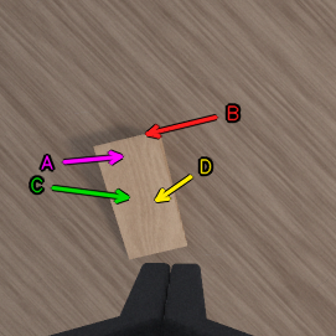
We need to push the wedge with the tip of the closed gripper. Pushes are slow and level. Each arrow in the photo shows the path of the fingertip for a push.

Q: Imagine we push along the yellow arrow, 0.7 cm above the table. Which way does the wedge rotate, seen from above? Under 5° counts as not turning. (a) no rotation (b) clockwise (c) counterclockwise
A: b
